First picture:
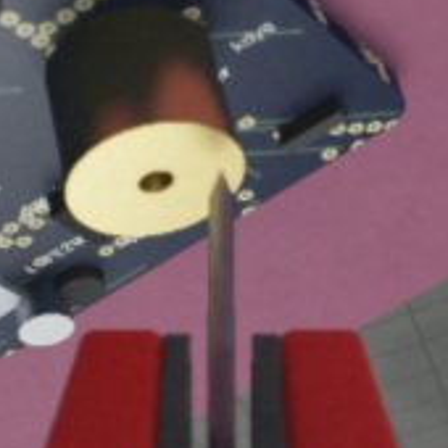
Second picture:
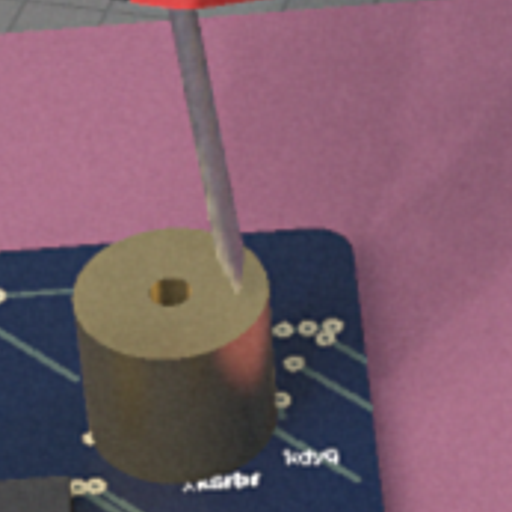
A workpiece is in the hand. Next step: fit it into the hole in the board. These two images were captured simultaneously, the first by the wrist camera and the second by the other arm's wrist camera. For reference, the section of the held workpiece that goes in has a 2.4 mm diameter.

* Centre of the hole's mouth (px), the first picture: (156, 181)
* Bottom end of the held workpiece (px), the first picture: (221, 170)
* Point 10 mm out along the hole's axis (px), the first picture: (177, 269)
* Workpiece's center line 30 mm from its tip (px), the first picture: (221, 442)
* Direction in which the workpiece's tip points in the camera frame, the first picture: [0.00, -0.69, 0.72]
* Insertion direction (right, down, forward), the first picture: [-0.21, -0.76, 0.62]
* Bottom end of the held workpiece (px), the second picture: (237, 292)
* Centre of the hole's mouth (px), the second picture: (170, 291)
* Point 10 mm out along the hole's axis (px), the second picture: (161, 202)
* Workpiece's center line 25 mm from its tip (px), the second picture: (186, 28)
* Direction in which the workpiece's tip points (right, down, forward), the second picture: [0.19, 0.90, 0.38]
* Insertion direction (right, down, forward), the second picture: [0.09, 0.80, 0.59]
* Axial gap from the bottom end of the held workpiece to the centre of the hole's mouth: 1.2 mm
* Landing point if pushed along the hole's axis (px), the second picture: (238, 303)
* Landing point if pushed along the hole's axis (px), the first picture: (218, 160)

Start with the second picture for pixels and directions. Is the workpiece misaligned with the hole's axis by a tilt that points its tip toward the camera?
Yes

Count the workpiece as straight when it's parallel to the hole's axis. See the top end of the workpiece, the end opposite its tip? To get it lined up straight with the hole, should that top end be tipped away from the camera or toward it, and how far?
Toward the camera, 13 degrees.

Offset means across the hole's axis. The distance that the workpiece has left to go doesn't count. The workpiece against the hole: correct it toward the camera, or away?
away

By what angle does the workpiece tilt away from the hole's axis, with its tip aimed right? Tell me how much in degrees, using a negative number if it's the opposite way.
5

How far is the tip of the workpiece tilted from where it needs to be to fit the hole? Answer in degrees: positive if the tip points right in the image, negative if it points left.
+5°
